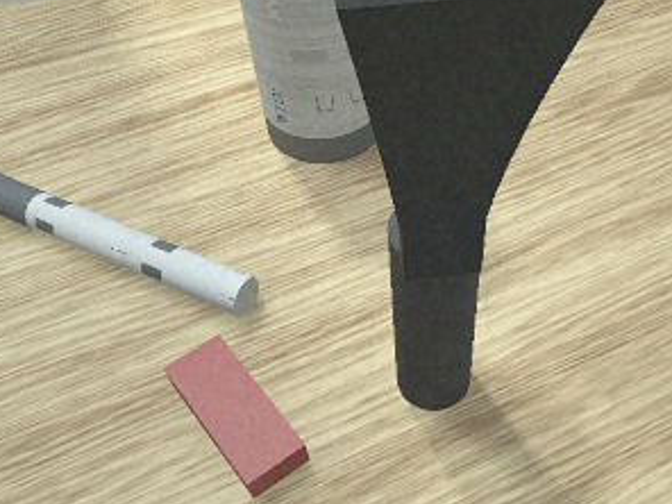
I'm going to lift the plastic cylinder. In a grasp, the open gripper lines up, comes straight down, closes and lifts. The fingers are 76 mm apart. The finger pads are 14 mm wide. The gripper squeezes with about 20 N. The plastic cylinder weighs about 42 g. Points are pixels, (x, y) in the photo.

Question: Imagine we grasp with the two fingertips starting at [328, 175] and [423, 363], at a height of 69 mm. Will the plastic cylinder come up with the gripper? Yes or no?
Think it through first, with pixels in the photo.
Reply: Way in: clear.
The fingers overlap it by 14 mm from their tips.
They only catch its edge, so the first finger pushes it aside.
Answer: No
